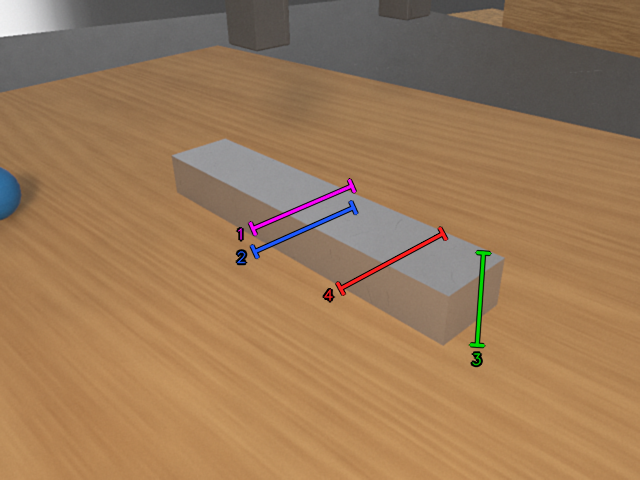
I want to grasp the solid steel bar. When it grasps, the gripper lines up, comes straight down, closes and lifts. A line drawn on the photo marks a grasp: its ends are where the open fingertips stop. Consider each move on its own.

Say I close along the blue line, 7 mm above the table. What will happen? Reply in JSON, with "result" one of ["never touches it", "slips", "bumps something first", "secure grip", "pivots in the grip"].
{"result": "secure grip"}

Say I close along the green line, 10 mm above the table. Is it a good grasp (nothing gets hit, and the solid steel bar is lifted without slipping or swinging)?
No.

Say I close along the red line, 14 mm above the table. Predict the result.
It swings in the fingers, since they grip too far from its center of mass.
